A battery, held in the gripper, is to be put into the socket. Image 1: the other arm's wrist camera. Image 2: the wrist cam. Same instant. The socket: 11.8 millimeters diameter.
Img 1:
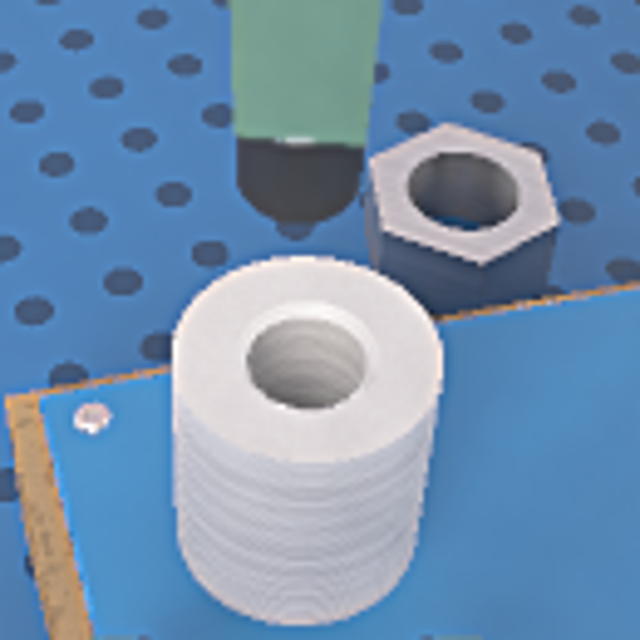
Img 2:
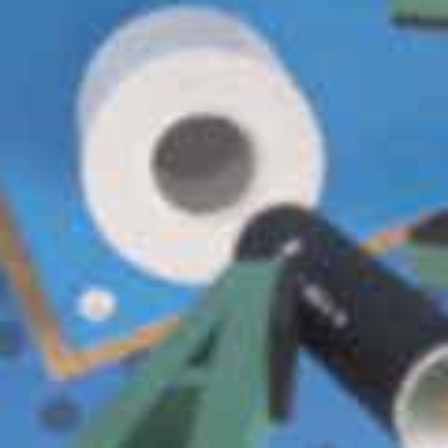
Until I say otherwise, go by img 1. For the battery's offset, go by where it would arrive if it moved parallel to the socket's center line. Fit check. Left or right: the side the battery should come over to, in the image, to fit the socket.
Right
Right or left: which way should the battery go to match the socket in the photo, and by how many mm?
Right, 2 mm
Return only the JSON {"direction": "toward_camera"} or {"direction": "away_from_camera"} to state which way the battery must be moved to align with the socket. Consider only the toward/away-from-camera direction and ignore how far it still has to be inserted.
{"direction": "away_from_camera"}
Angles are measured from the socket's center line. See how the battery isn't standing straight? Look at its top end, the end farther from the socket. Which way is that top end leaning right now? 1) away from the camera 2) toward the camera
2
